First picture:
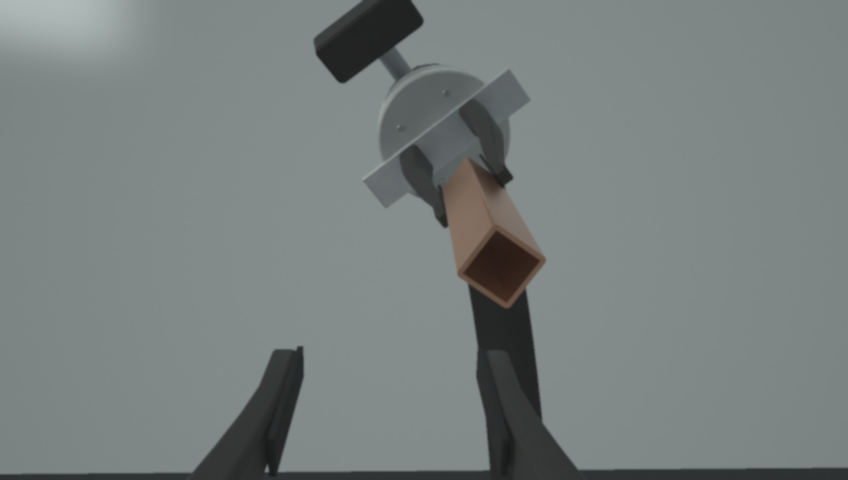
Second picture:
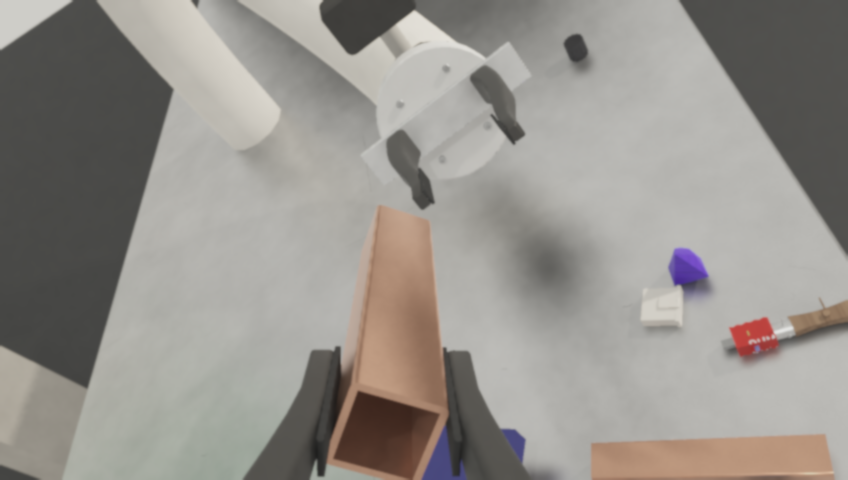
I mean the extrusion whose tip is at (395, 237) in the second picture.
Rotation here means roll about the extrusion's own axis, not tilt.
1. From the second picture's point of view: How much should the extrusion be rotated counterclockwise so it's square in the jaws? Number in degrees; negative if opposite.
+18
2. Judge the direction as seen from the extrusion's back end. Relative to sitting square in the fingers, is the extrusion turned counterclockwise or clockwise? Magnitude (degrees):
clockwise, 18 deg
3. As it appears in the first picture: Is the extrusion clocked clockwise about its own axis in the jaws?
no
